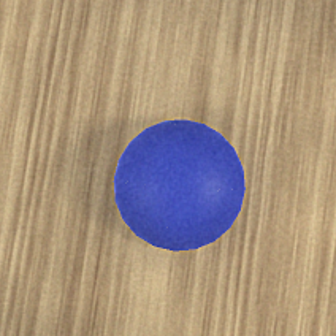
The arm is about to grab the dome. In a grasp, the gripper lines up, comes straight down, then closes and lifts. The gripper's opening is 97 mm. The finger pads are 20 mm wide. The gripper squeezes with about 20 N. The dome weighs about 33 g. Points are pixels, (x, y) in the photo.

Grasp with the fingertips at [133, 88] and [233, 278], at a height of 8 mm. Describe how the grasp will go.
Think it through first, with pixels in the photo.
Way in: clear.
The fingers overlap it by 22 mm from their tips.
Width at the pads: 56 mm
Once gripped, the pads press on it about 15° from head-on.
Weight: about 33 g
Center of mass: [179, 180], 1 mm horizontally from the middle of where it's gripped
The pads can hold that.
Answer: It's held firmly, and lifts cleanly.
